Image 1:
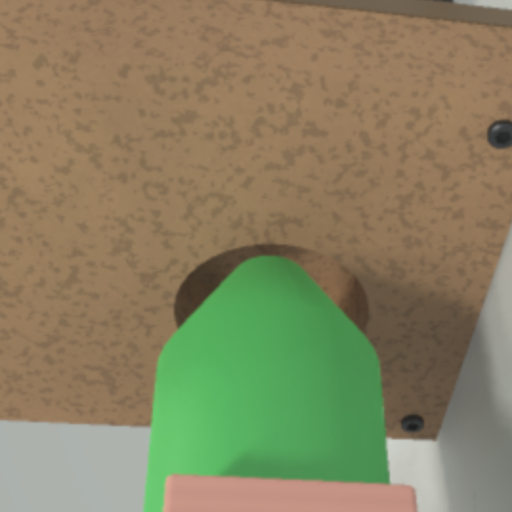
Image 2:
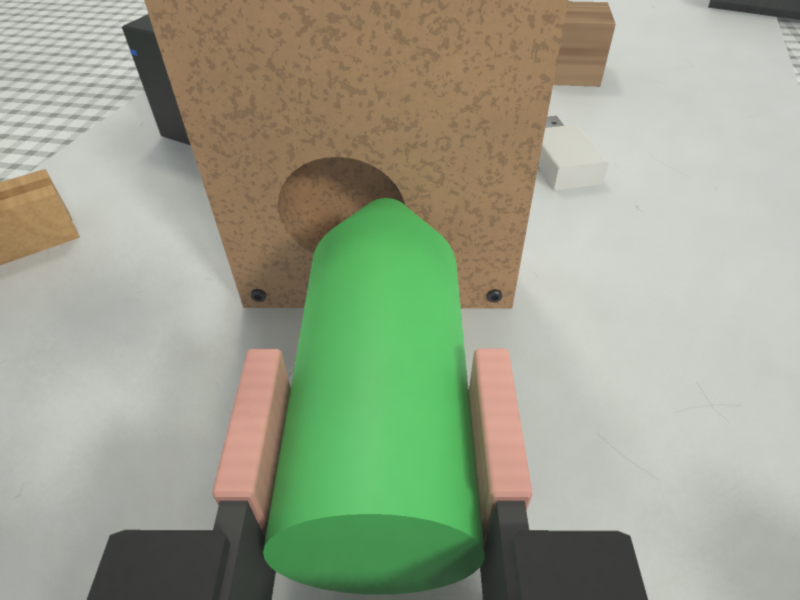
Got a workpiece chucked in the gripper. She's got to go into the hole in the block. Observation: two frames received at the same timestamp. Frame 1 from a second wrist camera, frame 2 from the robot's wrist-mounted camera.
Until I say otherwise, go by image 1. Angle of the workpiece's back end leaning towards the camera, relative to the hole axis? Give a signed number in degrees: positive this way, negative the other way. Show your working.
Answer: Tip at [269, 284]
30 mm back along its center line: [269, 451]
If it were straight, that would be at [268, 453]
The difference has a component of 2.4 px closer to the camera
At about 4.59 px/mm, that's 2.4 / 4.59 = 0.5 mm
Its back end leans asin(0.5 / 30) = 1° that way, so its tip points farther from the camera
So: 1

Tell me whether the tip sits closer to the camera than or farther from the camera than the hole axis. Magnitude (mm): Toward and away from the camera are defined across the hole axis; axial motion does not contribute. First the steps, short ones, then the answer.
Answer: Image 1: tip at [269, 284], hole at [272, 314]
Image 2: tip at [386, 218], hole at [342, 213]
Let g be the gap along the axis, d the offset away from image 1's camera, and s the offset to the right in image 1
s ≈ -0.4 mm
In image 1 it looks -4.4 mm out along the axis: 0.73 g + 0.68 d = -4.4
In image 2 it looks 10.0 mm across the axis (right is positive): -0.95 d + 0.3 s = 10.0
Solving: g = 3.9 mm, d = -10.7 mm
So: 10.7 mm closer
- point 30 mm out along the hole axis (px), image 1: [271, 475]
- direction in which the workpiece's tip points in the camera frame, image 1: [-0.07, -0.74, 0.67]
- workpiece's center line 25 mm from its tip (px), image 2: [383, 296]
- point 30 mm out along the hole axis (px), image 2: [328, 305]
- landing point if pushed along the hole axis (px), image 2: [386, 208]
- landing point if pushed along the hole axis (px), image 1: [269, 265]

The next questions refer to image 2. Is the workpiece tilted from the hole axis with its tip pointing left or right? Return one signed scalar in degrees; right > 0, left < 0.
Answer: -1

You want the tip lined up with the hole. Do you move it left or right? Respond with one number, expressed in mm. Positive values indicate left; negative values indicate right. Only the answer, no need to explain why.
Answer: 10.2
